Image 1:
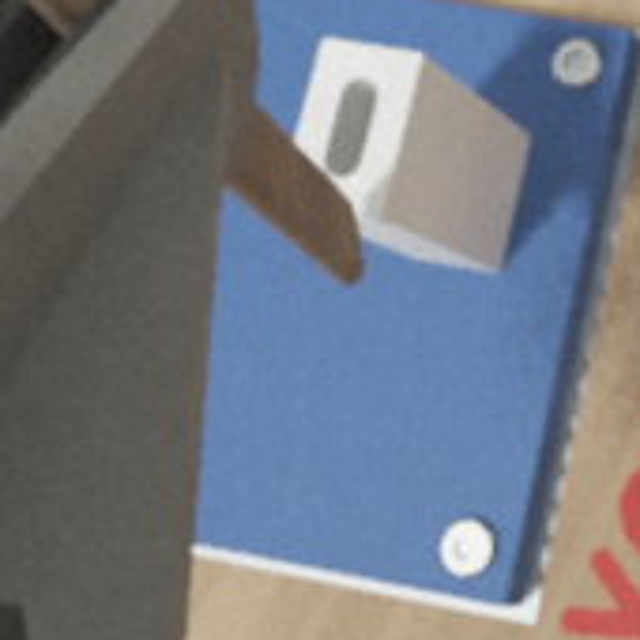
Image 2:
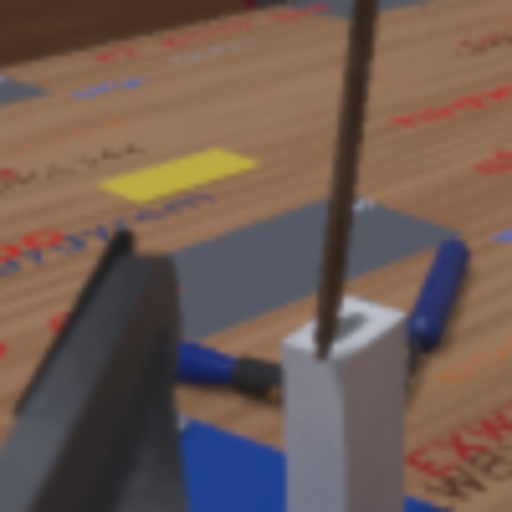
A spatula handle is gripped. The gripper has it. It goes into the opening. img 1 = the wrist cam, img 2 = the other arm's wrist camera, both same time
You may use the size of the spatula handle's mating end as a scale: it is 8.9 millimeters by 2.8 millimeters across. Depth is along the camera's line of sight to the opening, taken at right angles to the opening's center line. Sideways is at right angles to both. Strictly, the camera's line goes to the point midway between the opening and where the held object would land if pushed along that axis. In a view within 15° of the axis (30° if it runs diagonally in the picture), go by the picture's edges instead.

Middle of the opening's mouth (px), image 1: [351, 127]
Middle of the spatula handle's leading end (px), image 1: [353, 249]
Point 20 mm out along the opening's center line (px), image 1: [275, 84]
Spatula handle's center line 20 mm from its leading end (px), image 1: [300, 199]
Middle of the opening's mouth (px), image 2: [345, 327]
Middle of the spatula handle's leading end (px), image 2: [323, 353]
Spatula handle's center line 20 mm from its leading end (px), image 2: [340, 218]
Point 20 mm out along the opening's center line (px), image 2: [344, 201]
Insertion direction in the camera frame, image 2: [-0.02, 0.93, 0.35]
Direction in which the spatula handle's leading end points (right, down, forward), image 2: [-0.14, 0.94, 0.31]
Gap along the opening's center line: 2.5 mm
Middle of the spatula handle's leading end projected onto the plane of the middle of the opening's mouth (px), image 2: [324, 369]
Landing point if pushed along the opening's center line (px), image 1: [362, 252]

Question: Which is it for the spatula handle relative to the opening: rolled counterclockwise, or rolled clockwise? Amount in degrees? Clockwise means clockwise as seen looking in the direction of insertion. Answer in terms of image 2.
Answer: Counterclockwise, 25.4°

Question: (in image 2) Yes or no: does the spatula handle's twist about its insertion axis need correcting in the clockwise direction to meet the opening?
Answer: Yes

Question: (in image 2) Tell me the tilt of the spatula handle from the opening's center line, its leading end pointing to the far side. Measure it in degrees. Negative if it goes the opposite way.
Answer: -1.9

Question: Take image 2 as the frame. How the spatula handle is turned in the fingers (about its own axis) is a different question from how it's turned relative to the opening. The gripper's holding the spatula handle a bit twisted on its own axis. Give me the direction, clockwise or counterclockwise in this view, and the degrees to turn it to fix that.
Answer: Clockwise, 15.1°

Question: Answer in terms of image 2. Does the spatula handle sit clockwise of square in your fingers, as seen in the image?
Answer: No

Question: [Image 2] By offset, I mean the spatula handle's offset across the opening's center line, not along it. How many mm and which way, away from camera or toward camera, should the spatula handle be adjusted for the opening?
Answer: 12.1 mm away from the camera.

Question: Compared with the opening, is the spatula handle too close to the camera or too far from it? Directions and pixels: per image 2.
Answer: Too close

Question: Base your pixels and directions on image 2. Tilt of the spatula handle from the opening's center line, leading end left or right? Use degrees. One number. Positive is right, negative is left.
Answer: -7.1

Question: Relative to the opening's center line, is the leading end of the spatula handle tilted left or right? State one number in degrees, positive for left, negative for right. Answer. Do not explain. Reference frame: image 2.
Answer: +7.1
